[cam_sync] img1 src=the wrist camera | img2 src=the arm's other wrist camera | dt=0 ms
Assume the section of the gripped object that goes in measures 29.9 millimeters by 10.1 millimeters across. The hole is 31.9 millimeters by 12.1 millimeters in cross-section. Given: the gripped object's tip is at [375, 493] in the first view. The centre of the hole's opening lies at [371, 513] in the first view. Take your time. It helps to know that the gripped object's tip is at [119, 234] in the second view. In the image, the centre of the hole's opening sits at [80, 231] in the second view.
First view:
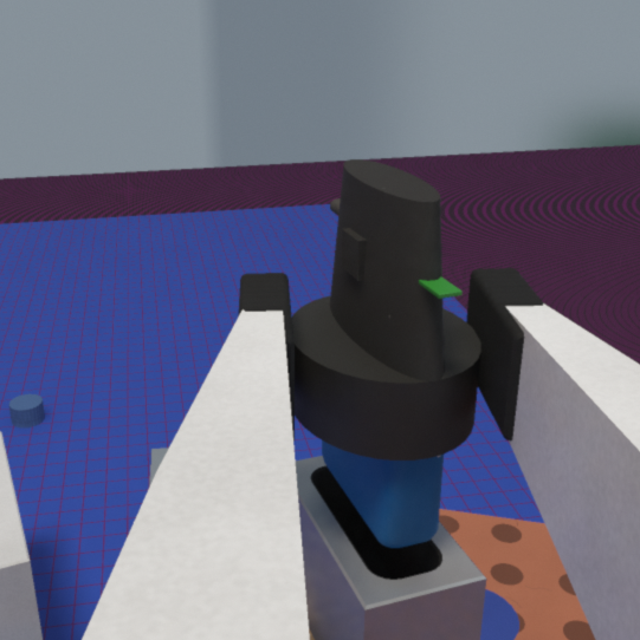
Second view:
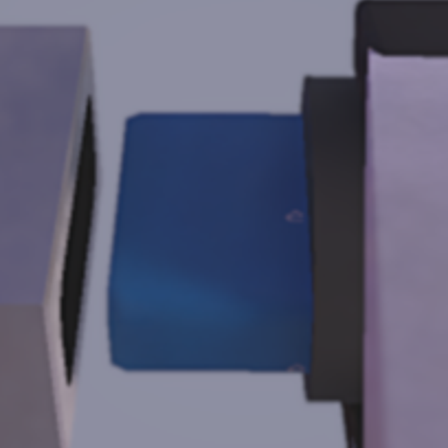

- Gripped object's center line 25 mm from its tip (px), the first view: [380, 365]
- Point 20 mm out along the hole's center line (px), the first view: [375, 414]
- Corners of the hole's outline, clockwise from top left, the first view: [307, 470], [366, 459], [448, 565], [378, 582]
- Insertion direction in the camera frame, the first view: [0.02, 0.92, 0.39]
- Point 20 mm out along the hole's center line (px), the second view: [287, 232]
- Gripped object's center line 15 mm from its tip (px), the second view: [273, 234]
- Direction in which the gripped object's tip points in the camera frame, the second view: [-1.00, 0.00, -0.01]
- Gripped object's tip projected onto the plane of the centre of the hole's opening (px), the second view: [81, 234]
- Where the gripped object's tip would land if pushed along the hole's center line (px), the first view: [374, 511]
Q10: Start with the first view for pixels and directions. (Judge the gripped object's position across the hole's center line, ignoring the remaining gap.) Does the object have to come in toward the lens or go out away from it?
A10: in
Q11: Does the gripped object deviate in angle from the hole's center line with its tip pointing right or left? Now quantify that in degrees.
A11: 0°
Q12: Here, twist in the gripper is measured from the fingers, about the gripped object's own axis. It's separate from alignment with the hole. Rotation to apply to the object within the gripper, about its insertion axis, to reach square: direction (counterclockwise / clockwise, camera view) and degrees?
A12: clockwise, 17°
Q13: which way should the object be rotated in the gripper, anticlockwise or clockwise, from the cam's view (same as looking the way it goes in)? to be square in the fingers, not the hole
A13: clockwise
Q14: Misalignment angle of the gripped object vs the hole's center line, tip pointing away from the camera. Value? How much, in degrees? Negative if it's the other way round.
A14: 0
